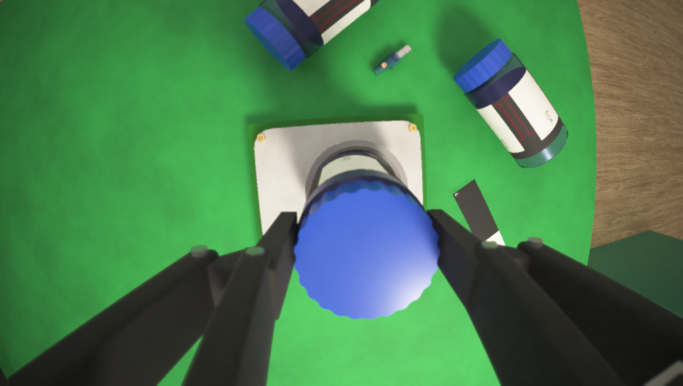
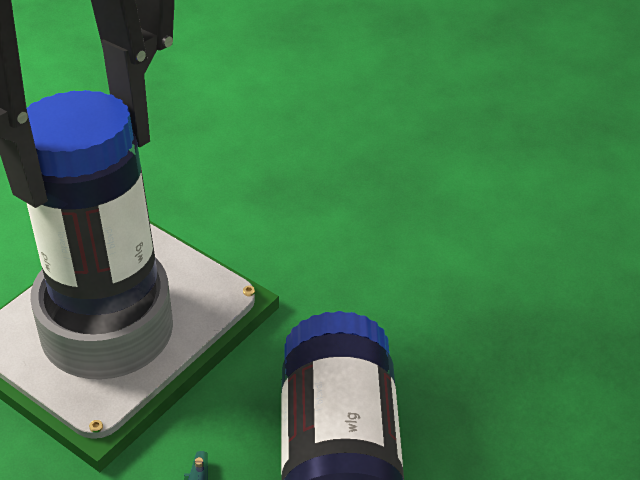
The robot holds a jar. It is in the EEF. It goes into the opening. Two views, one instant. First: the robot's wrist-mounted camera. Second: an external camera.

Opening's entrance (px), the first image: (357, 192)
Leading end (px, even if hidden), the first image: (353, 193)
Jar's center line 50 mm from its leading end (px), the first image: (360, 223)
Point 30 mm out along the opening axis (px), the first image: (365, 201)
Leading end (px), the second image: (103, 281)
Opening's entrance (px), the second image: (99, 289)
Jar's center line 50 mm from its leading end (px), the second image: (85, 191)
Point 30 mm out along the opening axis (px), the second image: (91, 241)
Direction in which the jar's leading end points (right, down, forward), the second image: [0.03, 0.79, 0.62]
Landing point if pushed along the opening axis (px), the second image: (103, 285)
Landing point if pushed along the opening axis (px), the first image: (353, 193)

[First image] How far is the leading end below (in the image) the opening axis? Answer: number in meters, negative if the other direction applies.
0.0003

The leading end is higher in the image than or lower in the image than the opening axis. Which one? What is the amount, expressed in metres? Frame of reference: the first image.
Lower, 0.0003 m

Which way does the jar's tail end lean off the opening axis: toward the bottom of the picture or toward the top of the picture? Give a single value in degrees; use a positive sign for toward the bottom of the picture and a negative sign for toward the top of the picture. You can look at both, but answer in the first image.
6

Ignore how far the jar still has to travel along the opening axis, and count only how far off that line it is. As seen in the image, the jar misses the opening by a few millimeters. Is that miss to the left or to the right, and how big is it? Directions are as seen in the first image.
To the left, 2.6 mm

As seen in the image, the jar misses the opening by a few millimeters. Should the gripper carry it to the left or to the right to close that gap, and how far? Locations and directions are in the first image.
To the right, 2.6 mm

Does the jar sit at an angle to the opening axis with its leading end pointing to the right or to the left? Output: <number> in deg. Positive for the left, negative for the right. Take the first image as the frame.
-3

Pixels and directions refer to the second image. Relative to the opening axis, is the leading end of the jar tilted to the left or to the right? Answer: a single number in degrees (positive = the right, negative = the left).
1
